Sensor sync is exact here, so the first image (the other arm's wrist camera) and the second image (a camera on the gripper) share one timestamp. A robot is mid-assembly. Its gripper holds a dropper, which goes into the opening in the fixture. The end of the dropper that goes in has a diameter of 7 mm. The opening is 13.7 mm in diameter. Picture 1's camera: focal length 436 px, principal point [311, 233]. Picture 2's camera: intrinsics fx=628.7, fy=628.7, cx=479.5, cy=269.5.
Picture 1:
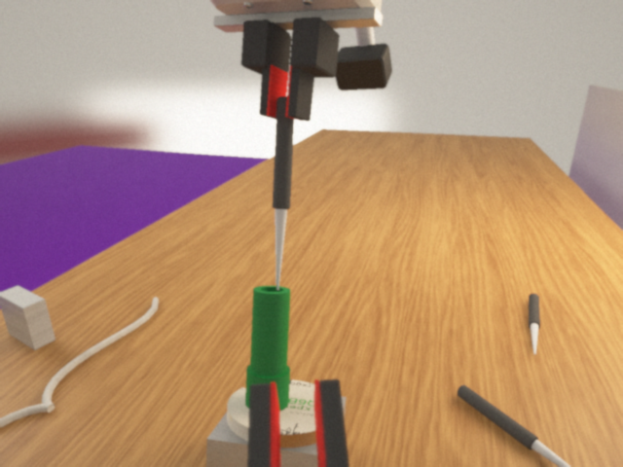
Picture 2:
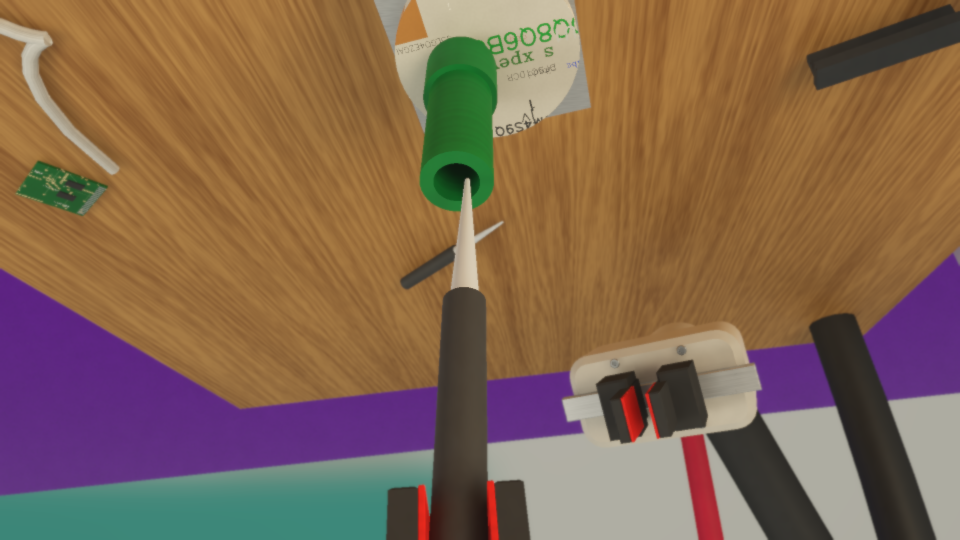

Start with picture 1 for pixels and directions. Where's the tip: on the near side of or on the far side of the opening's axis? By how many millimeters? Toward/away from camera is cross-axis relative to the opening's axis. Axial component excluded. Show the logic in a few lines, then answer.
Picture 1: tip at [277, 289], opening at [272, 289]
Picture 2: tip at [467, 180], opening at [456, 182]
Let g be the gap along the axis, d the offset away from picture 1's camera, and s the offset to the right in picture 1
s ≈ 3.2 mm
In picture 1 it looks 0.0 mm out along the axis: 0.98 g + 0.22 d = 0.0
In picture 2 it looks -0.8 mm out along the axis: 0.6 g - 0.68 d - 0.42 s = -0.8
Solving: g = 0.1 mm, d = -0.7 mm
=> 0.7 mm to the near side
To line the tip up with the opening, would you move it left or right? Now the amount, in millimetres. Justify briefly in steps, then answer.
Tip at [277, 289], opening at [272, 289]
Gap along the axis ≈ 0.1 mm
Pushed straight in, it lands at [277, 289]
Its miss has a component of 5.5 px right
Scale that way ≈ 1.73 px/mm
Offset = 5.5 / 1.73 = 3.2 mm
=> 3.2 mm left
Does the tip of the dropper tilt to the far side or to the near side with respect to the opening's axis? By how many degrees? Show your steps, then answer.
If it were straight, the dropper would be seen about 77° from end-on
It's seen about 77° from end-on
Its back end leans 77 - 77 = 0°
=> 0 degrees
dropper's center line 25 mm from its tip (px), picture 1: [279, 246]
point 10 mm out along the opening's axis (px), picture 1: [272, 272]
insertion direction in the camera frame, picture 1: [-0.05, 0.99, 0.09]
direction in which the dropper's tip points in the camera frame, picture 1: [-0.05, 0.99, 0.09]
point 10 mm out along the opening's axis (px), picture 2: [455, 204]
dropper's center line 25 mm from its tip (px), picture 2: [465, 237]
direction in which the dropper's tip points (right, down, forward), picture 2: [0.00, -0.70, 0.71]
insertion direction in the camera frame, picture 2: [0.00, -0.70, 0.71]
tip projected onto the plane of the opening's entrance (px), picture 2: [467, 179]
